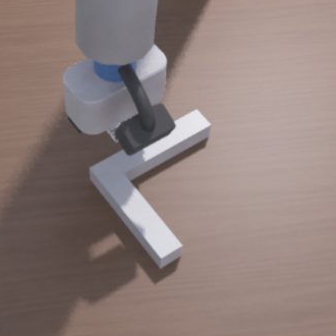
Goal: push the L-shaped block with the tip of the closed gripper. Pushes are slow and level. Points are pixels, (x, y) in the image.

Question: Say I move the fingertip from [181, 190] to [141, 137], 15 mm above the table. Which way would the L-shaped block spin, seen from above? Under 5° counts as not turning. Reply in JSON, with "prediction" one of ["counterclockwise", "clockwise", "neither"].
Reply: {"prediction": "counterclockwise"}
